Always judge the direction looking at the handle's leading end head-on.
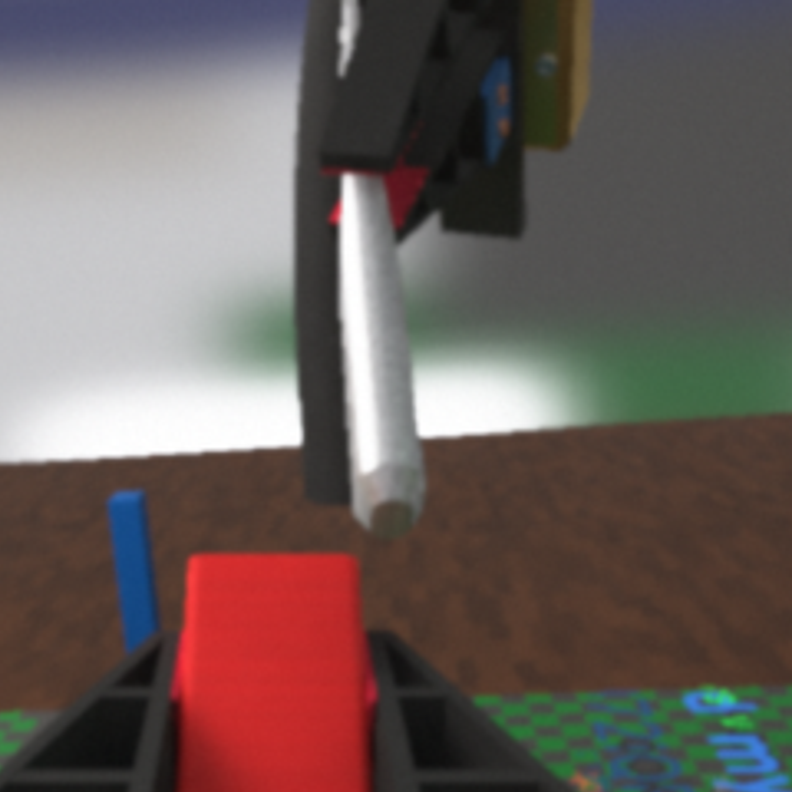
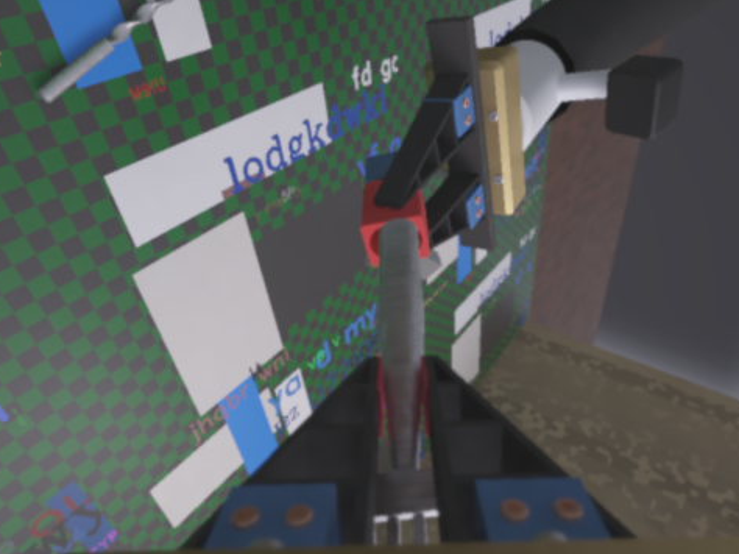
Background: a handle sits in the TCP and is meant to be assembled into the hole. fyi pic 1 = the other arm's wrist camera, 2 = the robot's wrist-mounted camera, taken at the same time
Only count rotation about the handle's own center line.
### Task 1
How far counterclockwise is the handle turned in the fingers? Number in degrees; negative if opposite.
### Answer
-10
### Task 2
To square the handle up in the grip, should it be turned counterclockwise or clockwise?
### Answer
Counterclockwise
